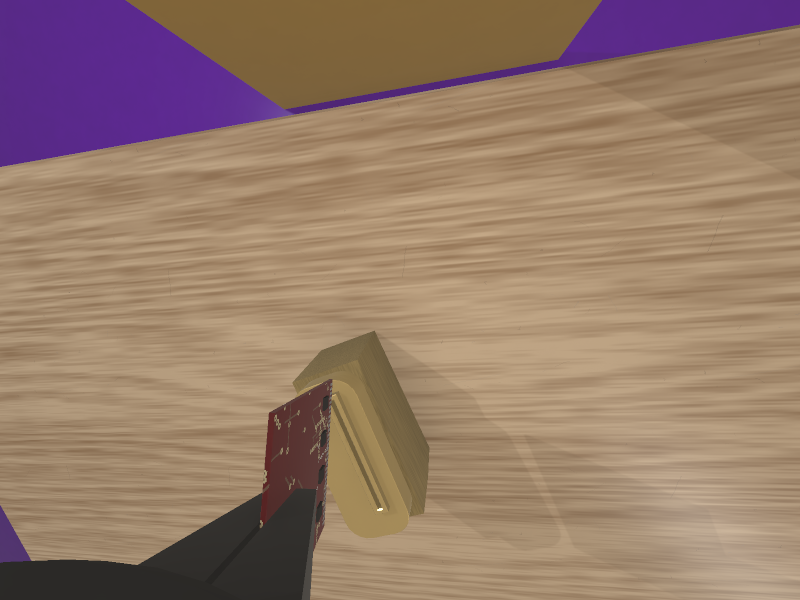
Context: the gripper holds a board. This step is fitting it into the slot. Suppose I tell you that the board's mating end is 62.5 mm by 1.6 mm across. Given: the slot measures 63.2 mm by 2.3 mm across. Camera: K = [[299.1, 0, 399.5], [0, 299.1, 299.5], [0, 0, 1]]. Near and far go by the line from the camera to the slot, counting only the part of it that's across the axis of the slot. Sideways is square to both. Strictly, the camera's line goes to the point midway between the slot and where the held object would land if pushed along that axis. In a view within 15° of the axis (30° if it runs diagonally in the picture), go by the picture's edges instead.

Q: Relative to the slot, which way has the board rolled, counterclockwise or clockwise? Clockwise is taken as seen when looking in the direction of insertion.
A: Clockwise
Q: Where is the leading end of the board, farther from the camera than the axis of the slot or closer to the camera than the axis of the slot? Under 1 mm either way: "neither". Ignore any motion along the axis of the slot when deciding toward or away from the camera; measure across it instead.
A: Closer
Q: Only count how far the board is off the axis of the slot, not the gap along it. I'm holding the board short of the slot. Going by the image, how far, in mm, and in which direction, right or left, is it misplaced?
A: 13.6 mm, left
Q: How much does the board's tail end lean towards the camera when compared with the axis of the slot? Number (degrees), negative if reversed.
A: +19
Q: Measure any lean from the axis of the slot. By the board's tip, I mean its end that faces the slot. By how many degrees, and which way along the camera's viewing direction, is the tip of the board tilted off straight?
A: 19° away from the camera
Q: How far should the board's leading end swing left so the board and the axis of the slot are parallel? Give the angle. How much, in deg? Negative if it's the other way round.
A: 0
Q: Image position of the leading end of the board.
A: (327, 450)
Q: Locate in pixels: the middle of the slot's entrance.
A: (355, 456)
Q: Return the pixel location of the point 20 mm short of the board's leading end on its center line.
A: (313, 469)
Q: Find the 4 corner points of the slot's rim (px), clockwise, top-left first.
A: (329, 402), (333, 401), (381, 508), (377, 509)
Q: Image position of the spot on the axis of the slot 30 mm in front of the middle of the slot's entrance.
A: (333, 505)
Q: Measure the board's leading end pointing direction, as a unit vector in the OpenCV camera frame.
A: [0.01, 0.12, 0.99]
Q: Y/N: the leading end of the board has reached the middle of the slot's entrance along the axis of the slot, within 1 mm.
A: No
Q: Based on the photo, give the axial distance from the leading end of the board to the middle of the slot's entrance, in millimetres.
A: 17.5
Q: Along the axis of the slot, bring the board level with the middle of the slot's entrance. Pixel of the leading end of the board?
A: (341, 427)
